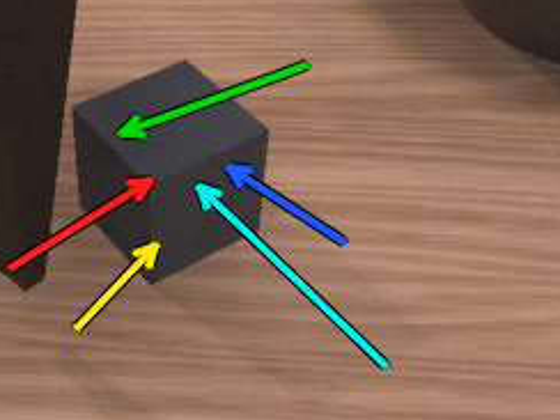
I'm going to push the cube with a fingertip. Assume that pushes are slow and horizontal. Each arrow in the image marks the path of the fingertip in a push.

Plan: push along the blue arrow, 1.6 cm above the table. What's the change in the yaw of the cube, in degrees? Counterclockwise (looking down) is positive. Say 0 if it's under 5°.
24
